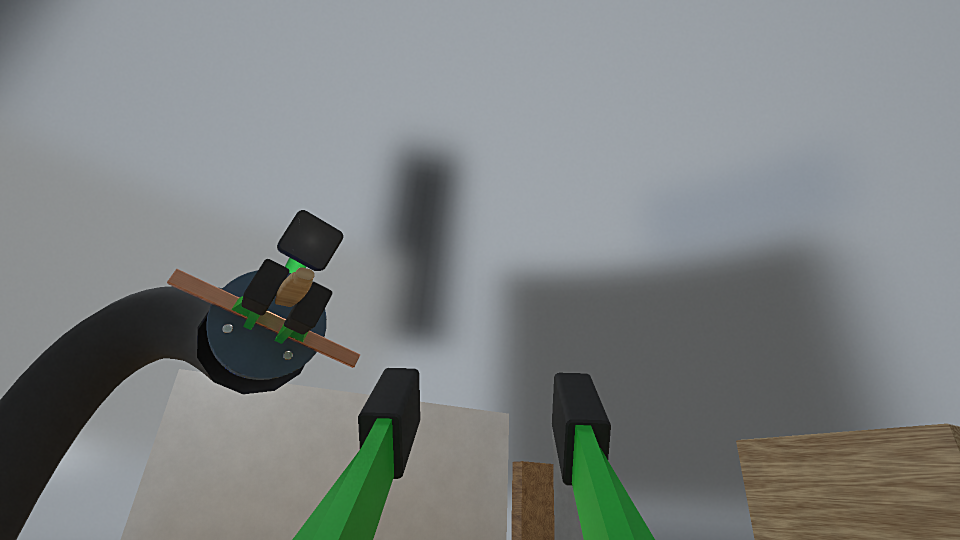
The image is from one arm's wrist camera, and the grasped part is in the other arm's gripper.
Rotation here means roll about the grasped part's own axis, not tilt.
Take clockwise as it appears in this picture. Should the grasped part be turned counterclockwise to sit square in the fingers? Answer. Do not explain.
no

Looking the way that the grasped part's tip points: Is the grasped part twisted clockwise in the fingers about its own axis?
yes

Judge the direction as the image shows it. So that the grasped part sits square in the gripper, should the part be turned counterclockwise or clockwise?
clockwise

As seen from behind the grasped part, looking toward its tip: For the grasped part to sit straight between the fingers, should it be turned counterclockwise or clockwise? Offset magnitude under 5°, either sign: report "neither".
counterclockwise
